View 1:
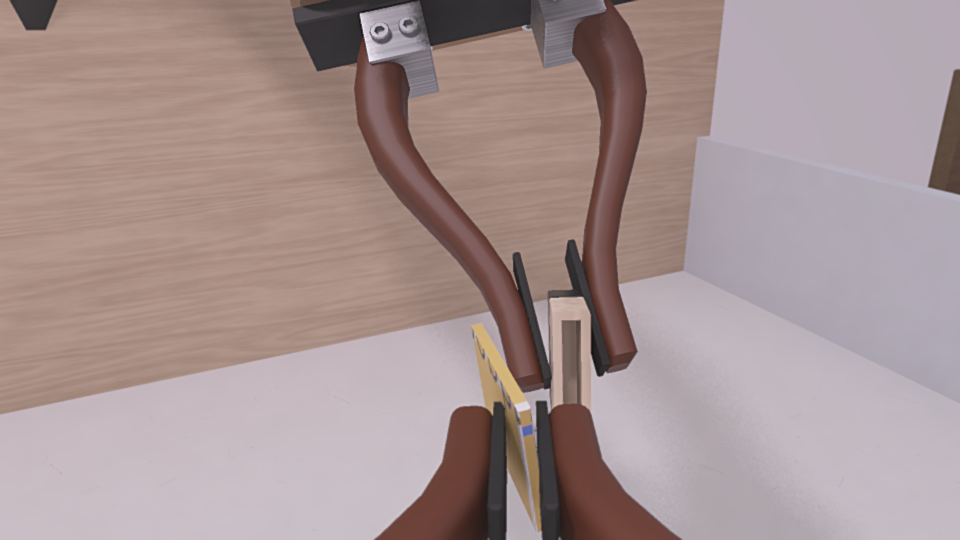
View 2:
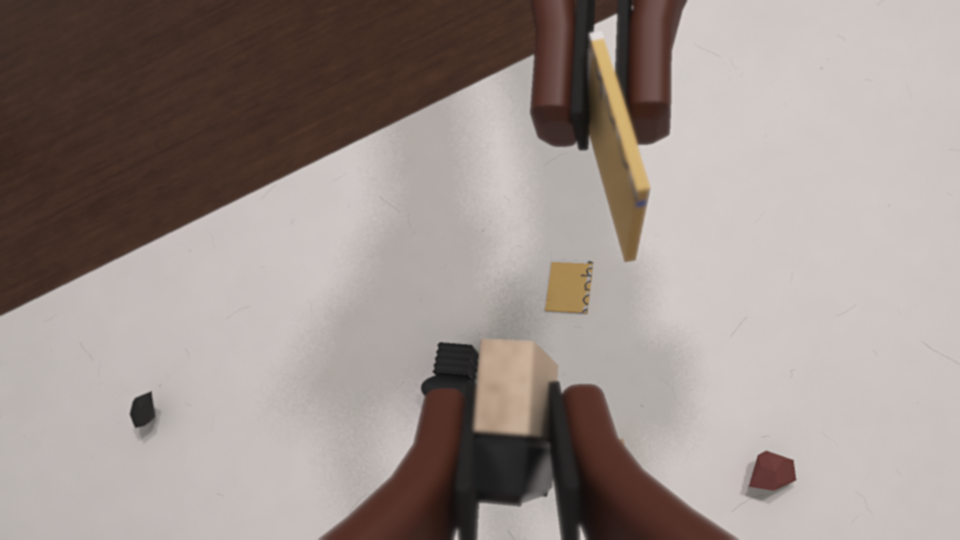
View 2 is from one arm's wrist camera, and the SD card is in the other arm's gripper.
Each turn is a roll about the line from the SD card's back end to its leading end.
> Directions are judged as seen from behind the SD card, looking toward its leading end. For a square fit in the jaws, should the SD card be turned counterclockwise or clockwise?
clockwise
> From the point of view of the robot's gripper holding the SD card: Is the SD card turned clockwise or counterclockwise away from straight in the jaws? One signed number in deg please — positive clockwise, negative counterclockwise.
-6
